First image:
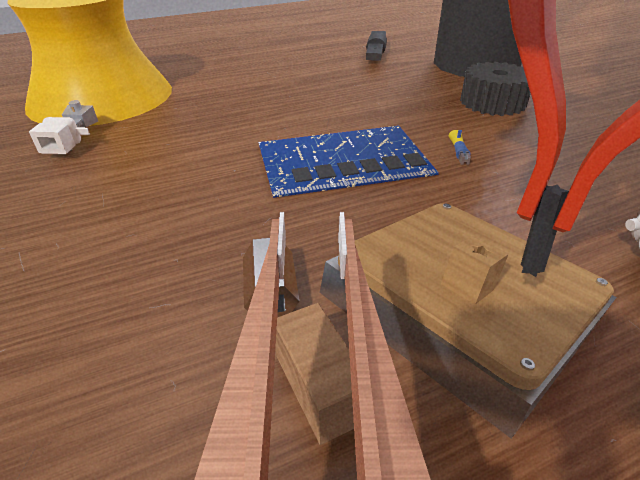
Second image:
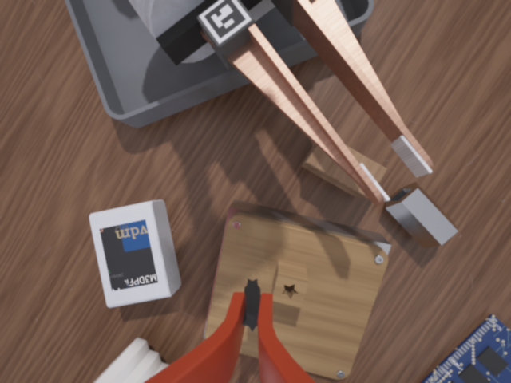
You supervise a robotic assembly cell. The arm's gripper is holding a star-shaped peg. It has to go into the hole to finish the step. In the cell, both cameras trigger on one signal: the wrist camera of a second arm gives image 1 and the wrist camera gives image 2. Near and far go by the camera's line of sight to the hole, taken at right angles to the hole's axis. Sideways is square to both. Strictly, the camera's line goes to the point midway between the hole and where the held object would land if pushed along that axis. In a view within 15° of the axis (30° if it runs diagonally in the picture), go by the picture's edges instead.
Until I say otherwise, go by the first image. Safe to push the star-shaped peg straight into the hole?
No. Swing the star-shaped peg's rear end 6.7° right and 6.3° away from the camera, pivoting on its tip. Turn it 6.4° counterclockwise, as seen from its rear end. Move the star-shaped peg 0.0173 m left and 0.0044 m away from the camera. Then push it straight in.
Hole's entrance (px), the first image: (481, 250)
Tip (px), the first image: (531, 270)
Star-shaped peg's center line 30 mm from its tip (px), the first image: (554, 190)
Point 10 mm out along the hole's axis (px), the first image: (490, 226)
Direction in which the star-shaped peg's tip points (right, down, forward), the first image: [0.04, 0.83, 0.56]
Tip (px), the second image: (252, 285)
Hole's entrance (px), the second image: (289, 291)
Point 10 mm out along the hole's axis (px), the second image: (290, 304)
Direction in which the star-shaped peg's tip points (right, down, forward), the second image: [0.00, -0.07, 1.00]
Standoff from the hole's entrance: 0.0019 m
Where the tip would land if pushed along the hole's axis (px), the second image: (252, 283)
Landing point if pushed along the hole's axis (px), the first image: (529, 274)
